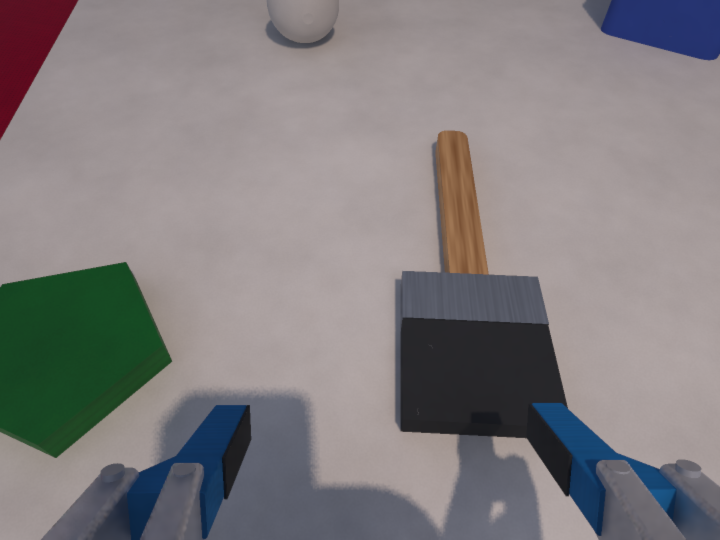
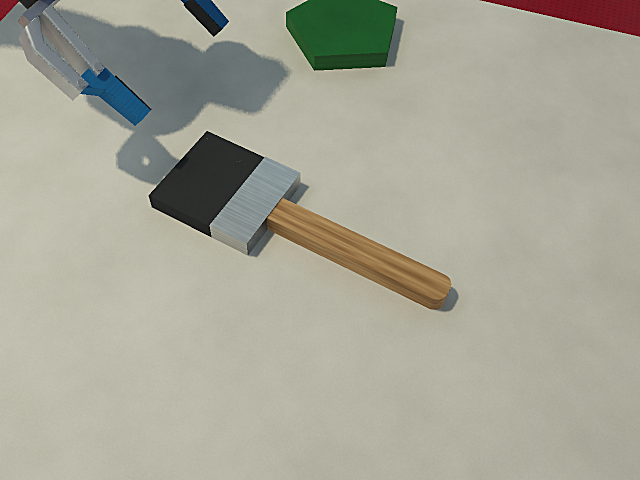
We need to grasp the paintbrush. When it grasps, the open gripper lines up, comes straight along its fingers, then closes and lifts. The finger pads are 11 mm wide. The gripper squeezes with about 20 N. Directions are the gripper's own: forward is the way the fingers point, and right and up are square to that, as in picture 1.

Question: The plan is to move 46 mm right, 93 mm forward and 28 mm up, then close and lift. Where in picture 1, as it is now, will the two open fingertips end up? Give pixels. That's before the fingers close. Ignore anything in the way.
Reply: (388, 269) and (559, 268)

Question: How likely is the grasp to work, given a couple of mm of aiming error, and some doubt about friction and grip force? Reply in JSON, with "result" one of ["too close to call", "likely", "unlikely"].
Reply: {"result": "likely"}

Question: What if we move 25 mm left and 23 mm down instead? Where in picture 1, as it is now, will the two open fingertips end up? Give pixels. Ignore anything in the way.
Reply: (168, 495) and (438, 493)

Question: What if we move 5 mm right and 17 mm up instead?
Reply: (267, 364) and (550, 363)

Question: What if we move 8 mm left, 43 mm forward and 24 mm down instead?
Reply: (256, 424) and (463, 423)
